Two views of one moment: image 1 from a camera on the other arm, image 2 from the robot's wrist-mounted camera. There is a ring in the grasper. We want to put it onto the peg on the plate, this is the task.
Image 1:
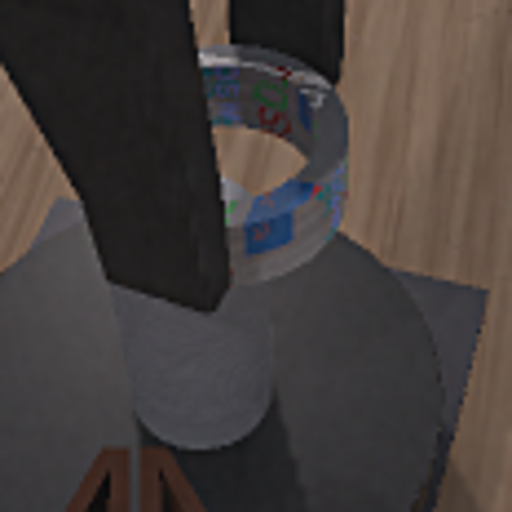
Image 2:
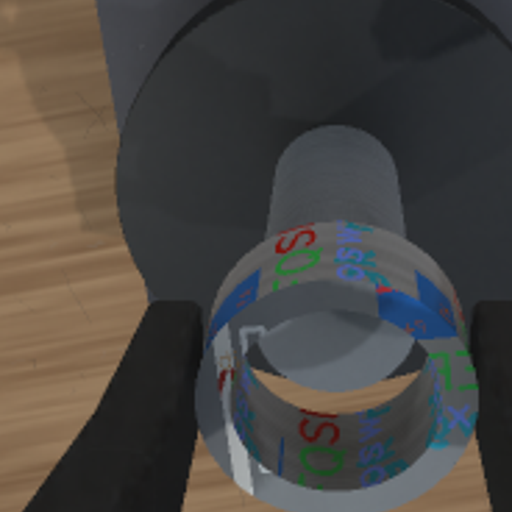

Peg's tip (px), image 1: (183, 232)
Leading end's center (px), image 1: (225, 191)
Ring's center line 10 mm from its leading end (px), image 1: (221, 140)
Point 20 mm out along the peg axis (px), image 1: (171, 135)
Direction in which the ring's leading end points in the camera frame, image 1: [0.11, 0.57, 0.81]
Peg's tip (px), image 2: (335, 322)
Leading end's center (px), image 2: (336, 333)
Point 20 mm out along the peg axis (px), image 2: (335, 430)
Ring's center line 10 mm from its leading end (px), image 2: (336, 390)
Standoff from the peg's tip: 12 mm
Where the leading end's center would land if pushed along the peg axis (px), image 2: (336, 278)
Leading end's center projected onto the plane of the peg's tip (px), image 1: (230, 247)
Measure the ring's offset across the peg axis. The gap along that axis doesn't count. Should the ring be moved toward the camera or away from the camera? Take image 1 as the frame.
away from the camera
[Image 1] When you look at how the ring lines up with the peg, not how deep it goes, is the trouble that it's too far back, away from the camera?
No
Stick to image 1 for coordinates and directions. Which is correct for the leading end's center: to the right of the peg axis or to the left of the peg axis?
Right
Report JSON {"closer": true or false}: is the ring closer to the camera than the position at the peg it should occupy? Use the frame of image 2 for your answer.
{"closer": true}
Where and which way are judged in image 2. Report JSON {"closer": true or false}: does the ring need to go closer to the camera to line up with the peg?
{"closer": false}
